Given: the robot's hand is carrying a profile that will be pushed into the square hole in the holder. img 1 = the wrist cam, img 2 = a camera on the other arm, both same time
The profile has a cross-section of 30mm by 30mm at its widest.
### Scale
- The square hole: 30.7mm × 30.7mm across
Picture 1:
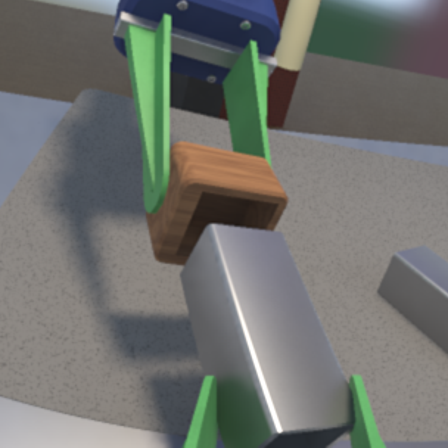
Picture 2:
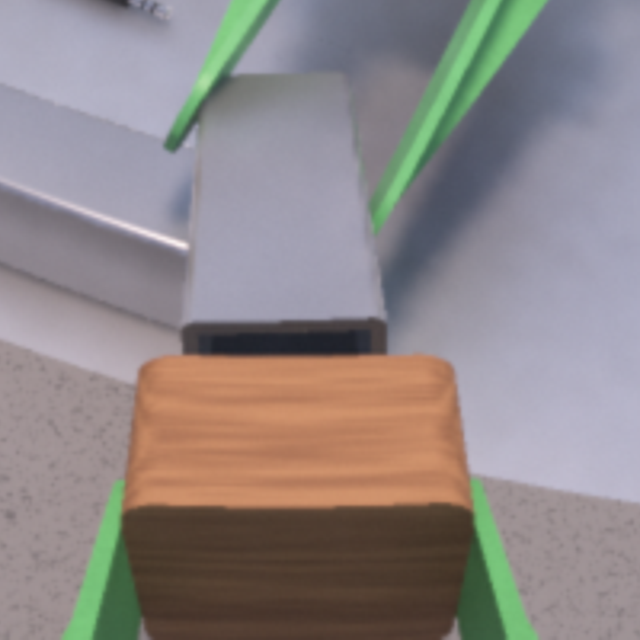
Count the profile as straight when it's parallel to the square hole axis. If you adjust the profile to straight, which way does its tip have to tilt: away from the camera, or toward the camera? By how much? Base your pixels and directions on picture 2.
Away from the camera, 7 degrees
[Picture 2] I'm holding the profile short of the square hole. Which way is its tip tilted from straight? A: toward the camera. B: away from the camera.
A
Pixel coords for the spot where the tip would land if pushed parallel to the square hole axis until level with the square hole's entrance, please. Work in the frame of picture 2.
[286, 447]
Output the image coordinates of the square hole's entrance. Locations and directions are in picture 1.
[227, 230]
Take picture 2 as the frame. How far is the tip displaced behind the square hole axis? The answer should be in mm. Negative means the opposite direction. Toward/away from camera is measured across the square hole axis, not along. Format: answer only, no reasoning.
3.2
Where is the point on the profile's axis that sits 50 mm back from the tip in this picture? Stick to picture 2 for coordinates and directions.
[279, 205]
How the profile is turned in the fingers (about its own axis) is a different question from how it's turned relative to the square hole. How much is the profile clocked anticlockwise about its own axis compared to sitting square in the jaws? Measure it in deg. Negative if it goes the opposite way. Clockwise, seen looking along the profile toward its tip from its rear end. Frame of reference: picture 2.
-28
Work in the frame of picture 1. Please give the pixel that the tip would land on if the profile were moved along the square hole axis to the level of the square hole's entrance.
[223, 236]
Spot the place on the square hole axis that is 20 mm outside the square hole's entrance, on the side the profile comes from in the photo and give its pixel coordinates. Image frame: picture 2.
[284, 334]
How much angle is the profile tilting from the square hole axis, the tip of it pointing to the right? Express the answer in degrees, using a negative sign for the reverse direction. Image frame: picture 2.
1
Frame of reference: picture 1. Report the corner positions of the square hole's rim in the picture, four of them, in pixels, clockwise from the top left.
[202, 191], [279, 203], [248, 263], [175, 255]
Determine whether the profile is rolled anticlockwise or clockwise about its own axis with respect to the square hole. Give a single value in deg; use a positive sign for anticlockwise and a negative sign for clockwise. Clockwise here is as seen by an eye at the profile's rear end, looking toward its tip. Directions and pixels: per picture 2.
-1
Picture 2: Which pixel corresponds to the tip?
[286, 391]
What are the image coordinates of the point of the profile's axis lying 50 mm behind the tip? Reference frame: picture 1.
[271, 377]
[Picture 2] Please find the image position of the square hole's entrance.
[284, 435]
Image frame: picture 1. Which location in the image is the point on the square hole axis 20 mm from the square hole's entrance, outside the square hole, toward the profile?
[241, 267]
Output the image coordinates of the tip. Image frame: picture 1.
[231, 255]
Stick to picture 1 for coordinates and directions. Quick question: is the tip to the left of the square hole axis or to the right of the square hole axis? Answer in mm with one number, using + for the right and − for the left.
-2.1
